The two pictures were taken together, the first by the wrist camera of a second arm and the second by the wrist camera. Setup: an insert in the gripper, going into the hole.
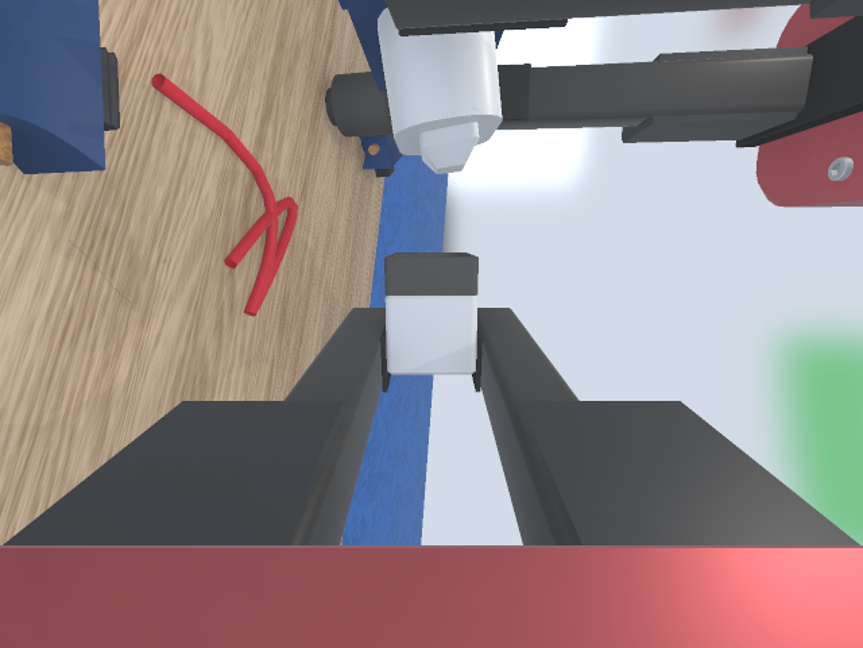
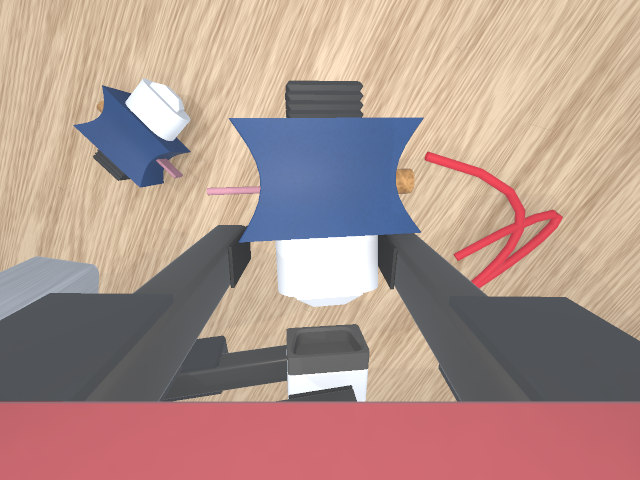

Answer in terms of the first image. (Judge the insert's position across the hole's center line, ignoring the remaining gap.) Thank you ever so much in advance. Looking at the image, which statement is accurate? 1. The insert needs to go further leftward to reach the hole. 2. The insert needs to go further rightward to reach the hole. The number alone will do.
1
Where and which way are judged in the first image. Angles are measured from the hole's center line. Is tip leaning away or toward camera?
away
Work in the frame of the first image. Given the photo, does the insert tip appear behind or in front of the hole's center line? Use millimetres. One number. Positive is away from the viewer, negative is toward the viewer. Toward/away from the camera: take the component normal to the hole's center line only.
0
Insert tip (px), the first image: [450, 169]
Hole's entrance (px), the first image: [431, 254]
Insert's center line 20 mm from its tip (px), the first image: [437, 69]
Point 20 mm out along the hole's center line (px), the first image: [431, 162]
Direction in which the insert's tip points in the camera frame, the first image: [0.14, 0.96, 0.24]
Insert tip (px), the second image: [328, 302]
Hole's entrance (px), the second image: [325, 339]
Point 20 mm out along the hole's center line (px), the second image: [327, 293]
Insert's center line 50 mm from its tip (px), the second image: [323, 158]
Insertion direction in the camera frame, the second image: [-0.02, 0.96, 0.29]
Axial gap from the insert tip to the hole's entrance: 18 mm
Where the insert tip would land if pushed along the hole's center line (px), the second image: [327, 346]
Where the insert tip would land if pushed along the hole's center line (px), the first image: [449, 254]
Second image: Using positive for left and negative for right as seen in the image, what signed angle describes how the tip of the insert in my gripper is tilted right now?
-3.3°
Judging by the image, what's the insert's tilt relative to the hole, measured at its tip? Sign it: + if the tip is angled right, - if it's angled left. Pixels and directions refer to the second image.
3.3°
